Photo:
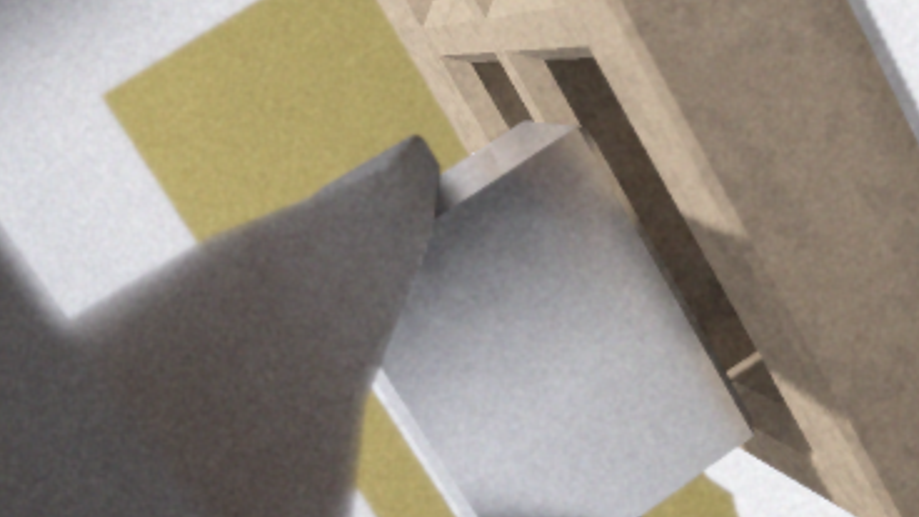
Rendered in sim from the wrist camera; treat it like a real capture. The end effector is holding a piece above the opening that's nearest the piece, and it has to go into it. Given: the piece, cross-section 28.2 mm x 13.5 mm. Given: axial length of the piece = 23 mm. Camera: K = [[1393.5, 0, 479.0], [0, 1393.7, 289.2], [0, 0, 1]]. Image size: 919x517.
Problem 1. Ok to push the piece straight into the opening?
Yes. It's lined up and straight, so push it straight in.
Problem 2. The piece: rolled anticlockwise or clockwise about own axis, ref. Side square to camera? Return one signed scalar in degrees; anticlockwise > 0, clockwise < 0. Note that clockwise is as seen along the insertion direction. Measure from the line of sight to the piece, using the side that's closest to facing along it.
-18
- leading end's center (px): [644, 268]
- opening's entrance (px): [654, 247]
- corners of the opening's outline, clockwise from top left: [523, 72], [592, 71], [796, 436], [703, 387]
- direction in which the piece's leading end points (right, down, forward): [0.82, -0.55, 0.13]
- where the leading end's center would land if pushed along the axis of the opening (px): [658, 259]
